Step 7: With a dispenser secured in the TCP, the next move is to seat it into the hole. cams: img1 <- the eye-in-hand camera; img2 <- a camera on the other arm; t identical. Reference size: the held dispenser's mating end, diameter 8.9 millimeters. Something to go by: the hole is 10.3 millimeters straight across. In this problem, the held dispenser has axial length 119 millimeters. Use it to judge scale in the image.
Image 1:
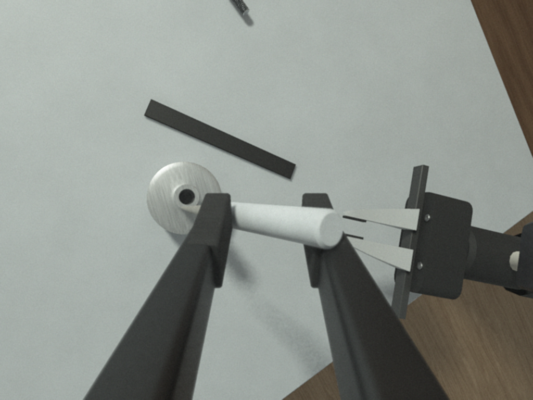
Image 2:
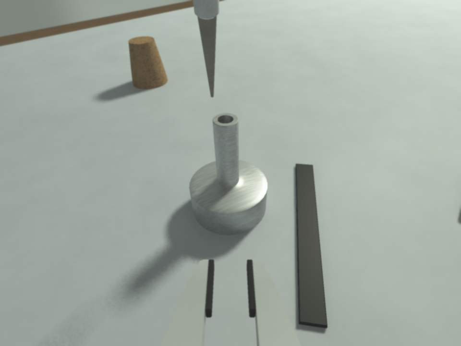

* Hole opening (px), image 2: [225, 119]
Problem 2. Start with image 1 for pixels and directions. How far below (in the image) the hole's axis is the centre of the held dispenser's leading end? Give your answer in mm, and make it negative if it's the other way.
7
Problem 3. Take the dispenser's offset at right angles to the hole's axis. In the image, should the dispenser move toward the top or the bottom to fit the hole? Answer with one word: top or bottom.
top
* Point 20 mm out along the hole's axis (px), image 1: [187, 196]
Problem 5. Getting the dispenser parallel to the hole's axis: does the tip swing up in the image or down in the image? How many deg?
2.0 deg down
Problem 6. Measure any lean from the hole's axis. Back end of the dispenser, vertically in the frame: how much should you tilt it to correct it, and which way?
2.0°, up
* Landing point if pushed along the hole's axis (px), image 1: [182, 207]
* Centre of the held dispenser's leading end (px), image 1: [182, 207]
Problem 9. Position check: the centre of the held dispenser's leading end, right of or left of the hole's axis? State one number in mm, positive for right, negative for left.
-3
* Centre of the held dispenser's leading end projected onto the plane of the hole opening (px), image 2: [213, 118]
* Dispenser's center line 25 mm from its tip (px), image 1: [198, 210]
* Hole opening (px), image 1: [186, 196]
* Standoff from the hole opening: 15 mm
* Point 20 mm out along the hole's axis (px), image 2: [224, 89]
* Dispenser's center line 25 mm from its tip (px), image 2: [210, 61]
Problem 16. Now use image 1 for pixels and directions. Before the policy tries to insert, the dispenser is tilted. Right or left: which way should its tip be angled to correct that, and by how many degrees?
Right, 19.0 degrees
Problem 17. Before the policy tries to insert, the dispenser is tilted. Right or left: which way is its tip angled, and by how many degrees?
Left, 19.0 degrees
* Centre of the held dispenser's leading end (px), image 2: [212, 96]
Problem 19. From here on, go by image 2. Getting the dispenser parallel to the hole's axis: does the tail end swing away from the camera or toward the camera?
Away
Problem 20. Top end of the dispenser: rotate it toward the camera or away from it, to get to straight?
Away
